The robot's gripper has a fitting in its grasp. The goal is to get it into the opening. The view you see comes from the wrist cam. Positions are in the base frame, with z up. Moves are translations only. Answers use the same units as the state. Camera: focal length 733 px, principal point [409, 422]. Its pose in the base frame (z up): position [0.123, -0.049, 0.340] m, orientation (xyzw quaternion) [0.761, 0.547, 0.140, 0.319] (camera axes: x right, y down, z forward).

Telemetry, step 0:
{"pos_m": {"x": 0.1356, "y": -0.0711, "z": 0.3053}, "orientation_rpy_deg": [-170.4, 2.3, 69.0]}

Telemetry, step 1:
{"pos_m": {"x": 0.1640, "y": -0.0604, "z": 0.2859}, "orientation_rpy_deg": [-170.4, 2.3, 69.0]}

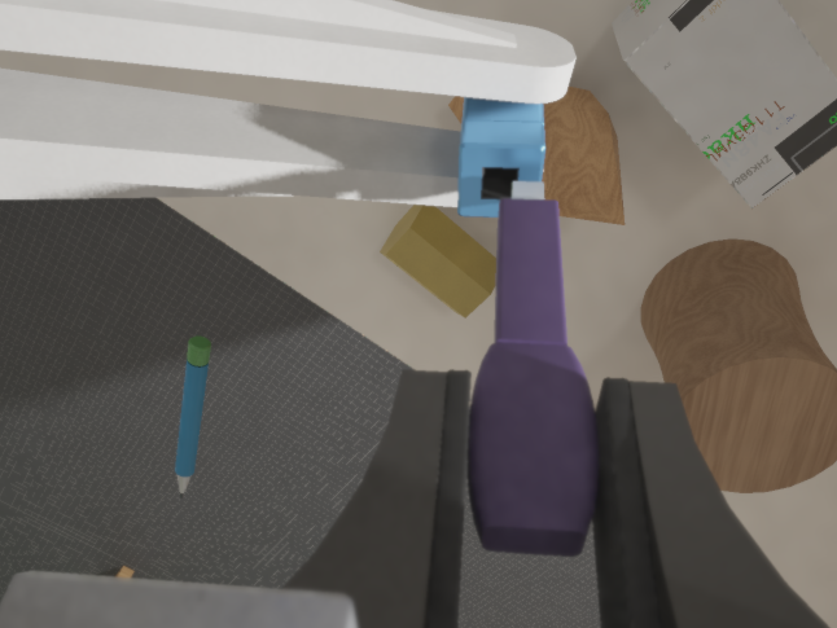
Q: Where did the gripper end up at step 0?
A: {"x": 0.1356, "y": -0.0711, "z": 0.3053}
